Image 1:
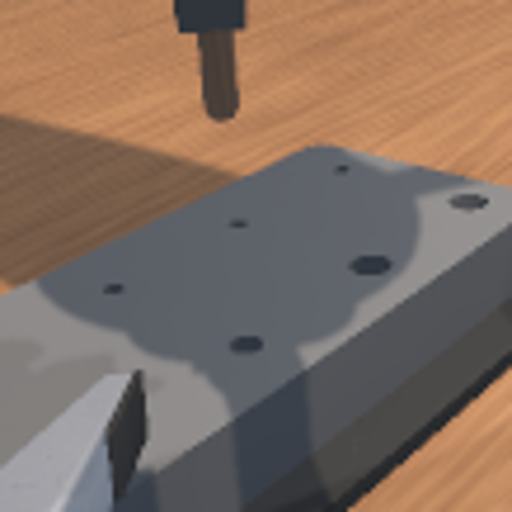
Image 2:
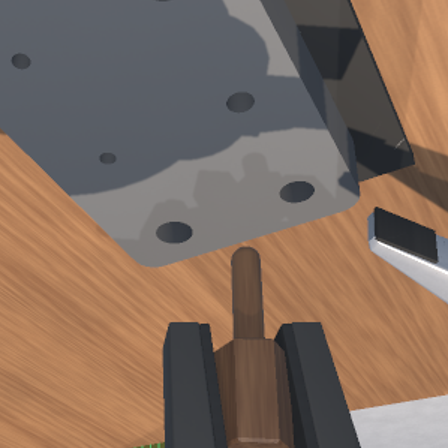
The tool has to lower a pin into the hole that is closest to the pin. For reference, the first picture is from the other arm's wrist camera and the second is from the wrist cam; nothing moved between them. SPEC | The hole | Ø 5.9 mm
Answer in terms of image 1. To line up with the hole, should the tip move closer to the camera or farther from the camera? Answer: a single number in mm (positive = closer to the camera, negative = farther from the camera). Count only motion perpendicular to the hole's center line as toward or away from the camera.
0.0

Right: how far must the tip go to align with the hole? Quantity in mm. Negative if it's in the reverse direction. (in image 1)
0.1

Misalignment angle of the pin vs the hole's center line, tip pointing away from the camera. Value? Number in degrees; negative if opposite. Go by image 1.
0.4
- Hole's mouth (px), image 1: (246, 344)
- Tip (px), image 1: (223, 120)
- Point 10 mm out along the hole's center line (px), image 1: (240, 291)
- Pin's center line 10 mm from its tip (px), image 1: (217, 56)
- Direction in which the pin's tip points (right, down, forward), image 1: [0.03, 0.92, 0.38]
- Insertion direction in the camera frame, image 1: [0.03, 0.93, 0.38]
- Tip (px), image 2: (245, 249)
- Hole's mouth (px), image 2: (240, 102)
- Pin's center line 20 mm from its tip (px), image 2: (249, 340)
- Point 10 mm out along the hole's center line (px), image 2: (241, 136)
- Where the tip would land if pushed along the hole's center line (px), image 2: (240, 102)
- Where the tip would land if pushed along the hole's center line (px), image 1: (245, 344)
